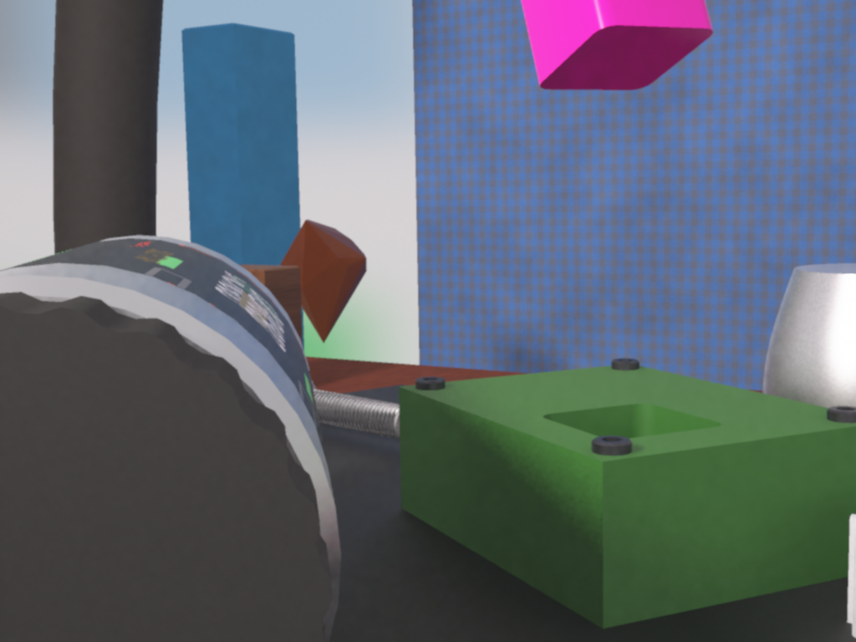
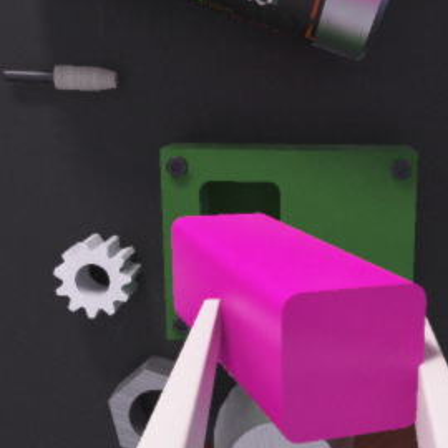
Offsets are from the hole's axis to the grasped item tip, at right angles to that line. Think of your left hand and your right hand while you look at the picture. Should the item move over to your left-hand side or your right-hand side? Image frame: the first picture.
It should move over to the right-hand side.

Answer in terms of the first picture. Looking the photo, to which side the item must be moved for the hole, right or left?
Right

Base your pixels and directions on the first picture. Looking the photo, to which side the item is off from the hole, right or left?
Left

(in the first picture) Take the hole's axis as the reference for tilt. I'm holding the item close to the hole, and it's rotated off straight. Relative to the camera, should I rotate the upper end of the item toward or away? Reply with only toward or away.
toward

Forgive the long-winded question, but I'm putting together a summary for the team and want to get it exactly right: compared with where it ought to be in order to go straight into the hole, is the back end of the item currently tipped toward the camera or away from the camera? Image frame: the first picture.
Away

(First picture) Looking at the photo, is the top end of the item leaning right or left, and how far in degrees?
Left, 12°

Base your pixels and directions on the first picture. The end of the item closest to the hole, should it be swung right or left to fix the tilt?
It should be swung left.

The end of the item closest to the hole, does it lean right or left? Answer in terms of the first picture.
It leans right.

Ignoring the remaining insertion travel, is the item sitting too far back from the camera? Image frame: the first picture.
Yes.

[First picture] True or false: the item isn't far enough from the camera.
False

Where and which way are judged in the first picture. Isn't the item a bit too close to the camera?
No
